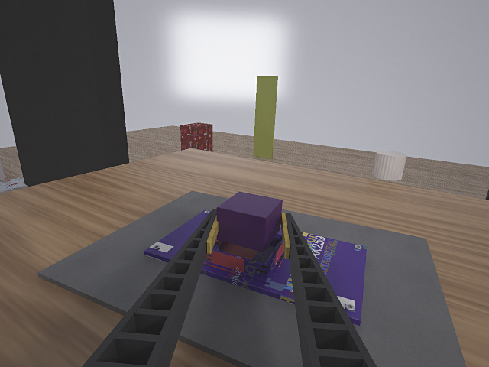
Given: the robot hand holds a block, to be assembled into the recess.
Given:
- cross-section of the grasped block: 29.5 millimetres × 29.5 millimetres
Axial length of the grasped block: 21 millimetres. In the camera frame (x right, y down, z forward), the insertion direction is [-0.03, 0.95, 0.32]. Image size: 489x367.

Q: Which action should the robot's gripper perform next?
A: It's lined up and straight, so slide it straight in.
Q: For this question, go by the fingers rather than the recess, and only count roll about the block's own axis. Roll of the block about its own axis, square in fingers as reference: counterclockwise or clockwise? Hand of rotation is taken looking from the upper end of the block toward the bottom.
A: Clockwise
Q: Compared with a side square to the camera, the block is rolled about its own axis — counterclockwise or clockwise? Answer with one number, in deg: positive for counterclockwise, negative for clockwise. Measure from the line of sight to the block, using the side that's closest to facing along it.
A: -22.0
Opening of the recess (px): (249, 241)
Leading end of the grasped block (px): (249, 234)
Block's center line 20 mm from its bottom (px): (251, 204)
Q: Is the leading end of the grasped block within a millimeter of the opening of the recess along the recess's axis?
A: No
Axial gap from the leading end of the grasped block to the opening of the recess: 4.6 mm
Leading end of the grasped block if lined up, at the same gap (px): (249, 235)
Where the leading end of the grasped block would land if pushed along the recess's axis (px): (249, 241)
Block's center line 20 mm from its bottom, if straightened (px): (250, 204)
